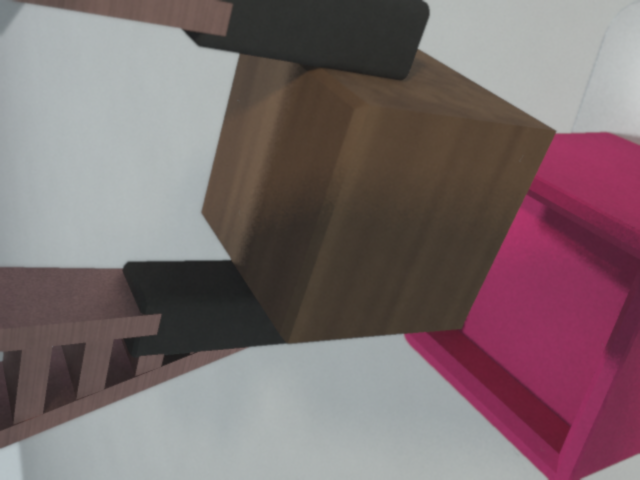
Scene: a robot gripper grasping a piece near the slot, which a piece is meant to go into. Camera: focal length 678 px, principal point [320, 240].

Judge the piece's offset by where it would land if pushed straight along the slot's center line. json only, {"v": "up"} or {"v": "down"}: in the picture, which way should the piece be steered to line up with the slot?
{"v": "down"}
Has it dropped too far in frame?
No
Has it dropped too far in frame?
No
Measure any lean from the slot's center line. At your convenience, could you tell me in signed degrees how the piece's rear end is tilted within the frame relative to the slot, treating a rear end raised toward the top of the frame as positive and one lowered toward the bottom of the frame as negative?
+6°
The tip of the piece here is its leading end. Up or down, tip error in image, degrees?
Down 6°
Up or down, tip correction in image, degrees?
Up 6°
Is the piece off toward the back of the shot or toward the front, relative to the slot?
Toward the front
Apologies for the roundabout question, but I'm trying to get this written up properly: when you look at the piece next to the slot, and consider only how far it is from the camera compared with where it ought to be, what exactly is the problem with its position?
It's too close to the camera
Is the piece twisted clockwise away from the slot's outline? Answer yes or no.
Yes
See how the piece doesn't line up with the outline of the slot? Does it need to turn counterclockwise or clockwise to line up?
counterclockwise
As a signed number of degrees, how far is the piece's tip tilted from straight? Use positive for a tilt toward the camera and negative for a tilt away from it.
-2°
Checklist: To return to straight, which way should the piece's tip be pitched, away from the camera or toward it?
The tip should be pitched 2° toward the camera.
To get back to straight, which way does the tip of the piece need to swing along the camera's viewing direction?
Toward the camera
